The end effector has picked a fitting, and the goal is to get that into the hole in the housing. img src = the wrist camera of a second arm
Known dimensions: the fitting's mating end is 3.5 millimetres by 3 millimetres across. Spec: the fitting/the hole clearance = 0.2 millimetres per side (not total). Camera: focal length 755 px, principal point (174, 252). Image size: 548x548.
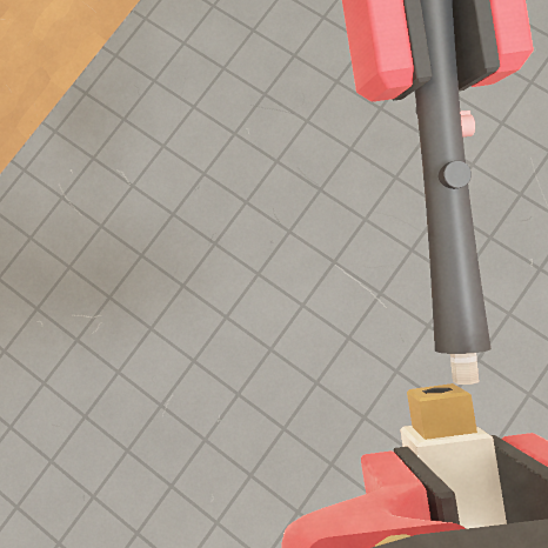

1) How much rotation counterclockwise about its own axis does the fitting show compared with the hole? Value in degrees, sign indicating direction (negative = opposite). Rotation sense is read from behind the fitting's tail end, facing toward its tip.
+6

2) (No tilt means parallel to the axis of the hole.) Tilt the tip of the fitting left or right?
Right
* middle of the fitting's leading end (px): (465, 382)
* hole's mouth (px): (437, 390)
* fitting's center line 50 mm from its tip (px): (430, 32)
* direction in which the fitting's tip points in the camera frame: [0.10, 1.00, -0.01]
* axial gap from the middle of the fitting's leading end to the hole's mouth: 1 mm
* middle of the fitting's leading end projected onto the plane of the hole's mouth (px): (466, 386)
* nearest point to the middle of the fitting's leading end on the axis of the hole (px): (436, 386)
